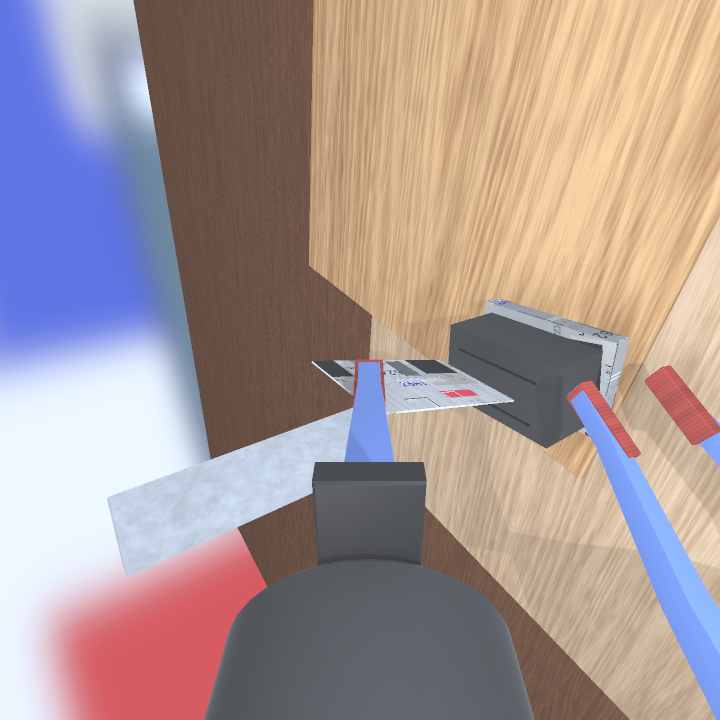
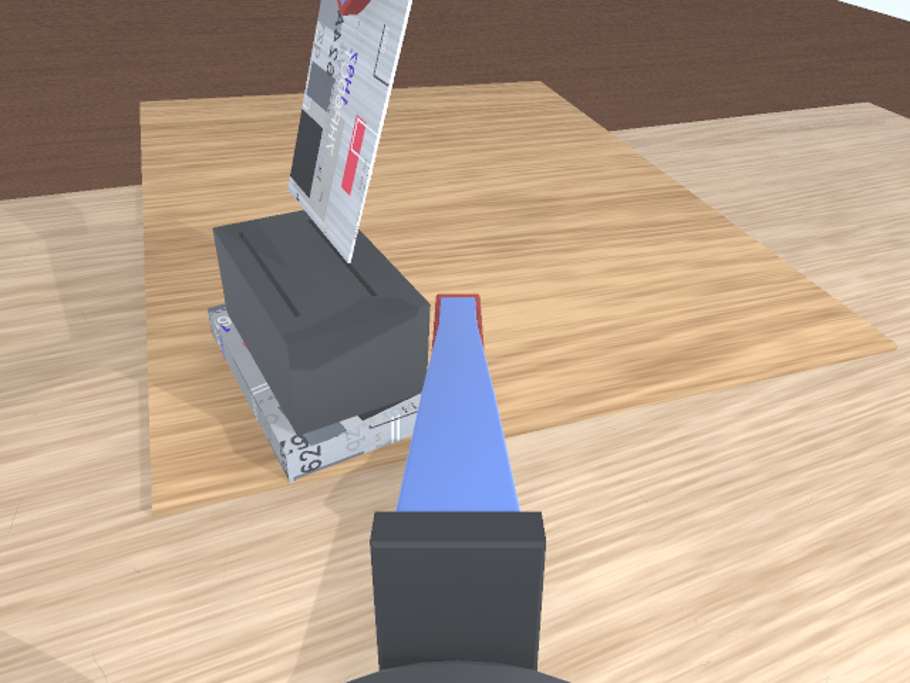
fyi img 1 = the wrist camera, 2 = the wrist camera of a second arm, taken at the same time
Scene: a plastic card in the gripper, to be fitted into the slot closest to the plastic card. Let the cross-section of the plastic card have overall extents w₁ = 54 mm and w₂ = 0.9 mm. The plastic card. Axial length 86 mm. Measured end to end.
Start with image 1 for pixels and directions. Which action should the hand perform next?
Tilt the plastic card's rear end 12 degrees down in the image and 9 degrees farther from the camera, pivoting on its tip. Shift the plastic card 3.3 mm up in the image and 5.8 mm closer to the camera. Then slide it straight in.
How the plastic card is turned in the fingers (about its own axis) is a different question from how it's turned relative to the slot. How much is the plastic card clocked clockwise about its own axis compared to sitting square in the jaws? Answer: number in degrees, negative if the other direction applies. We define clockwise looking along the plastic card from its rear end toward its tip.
0
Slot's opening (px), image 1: (493, 365)
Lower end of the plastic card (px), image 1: (474, 378)
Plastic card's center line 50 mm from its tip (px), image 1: (404, 382)
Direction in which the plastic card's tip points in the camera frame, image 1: [0.80, 0.00, 0.60]
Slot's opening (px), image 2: (339, 254)
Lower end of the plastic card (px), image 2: (316, 223)
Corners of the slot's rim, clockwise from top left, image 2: (306, 219), (311, 218), (376, 293), (371, 295)
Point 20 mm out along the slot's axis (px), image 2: (336, 198)
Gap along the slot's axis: 11.3 mm
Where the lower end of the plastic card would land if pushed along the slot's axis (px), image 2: (318, 254)
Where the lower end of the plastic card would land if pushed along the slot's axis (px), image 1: (488, 373)
